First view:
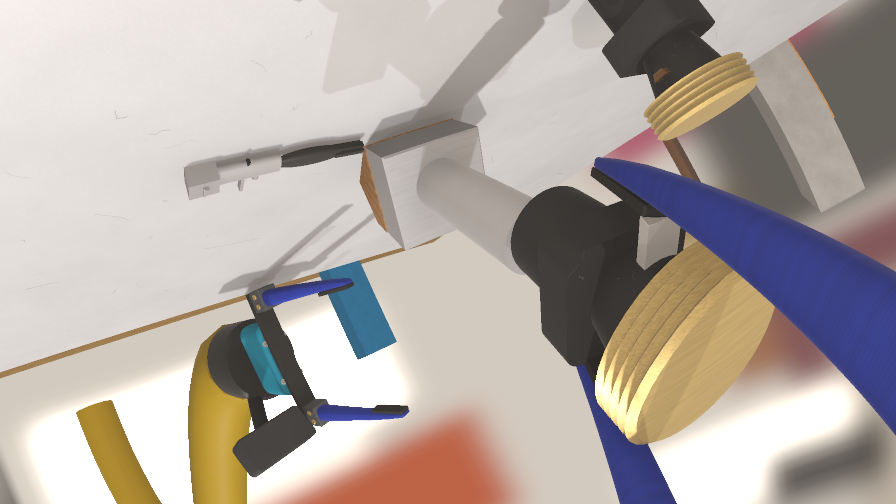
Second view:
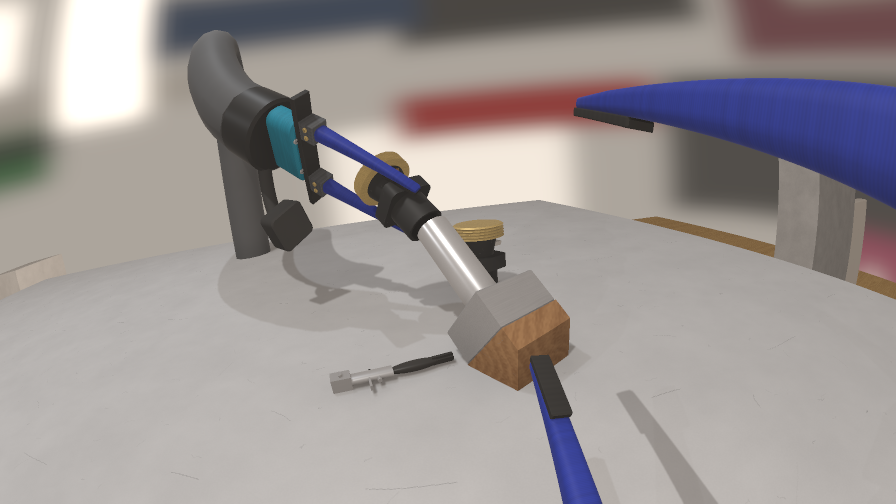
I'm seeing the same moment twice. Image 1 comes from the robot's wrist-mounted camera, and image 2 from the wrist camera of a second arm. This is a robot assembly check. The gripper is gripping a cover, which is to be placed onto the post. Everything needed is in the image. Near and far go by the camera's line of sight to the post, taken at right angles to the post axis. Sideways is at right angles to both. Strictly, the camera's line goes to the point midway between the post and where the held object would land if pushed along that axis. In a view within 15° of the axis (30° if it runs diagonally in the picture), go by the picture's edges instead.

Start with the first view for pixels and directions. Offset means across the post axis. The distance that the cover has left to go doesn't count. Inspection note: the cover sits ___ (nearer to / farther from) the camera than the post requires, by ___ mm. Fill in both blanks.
Nearer to, 3 mm

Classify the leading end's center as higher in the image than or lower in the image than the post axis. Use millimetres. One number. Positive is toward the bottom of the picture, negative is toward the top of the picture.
-5

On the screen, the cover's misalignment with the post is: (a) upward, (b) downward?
(a) upward

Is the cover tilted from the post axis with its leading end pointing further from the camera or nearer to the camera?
further

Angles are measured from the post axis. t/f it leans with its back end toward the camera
true

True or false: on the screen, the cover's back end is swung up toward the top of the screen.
False

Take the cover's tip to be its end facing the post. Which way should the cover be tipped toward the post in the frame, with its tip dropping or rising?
dropping

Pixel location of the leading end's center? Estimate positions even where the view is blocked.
[553, 232]

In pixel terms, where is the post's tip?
[534, 241]

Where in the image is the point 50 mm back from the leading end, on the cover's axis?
[675, 329]

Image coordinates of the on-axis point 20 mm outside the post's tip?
[578, 268]

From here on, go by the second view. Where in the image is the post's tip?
[432, 228]

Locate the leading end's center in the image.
[425, 226]

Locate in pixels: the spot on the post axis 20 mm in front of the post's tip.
[418, 208]

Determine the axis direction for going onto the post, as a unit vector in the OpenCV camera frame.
[0.52, 0.73, -0.44]

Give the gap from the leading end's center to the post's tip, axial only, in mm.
8 mm

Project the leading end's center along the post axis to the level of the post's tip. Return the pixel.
[431, 234]

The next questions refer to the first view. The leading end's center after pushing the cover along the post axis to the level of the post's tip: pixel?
[536, 222]

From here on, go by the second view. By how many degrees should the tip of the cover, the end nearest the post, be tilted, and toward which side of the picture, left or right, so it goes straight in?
6.2° to the left

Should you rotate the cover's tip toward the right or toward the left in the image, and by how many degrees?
Toward the left, 6.2°
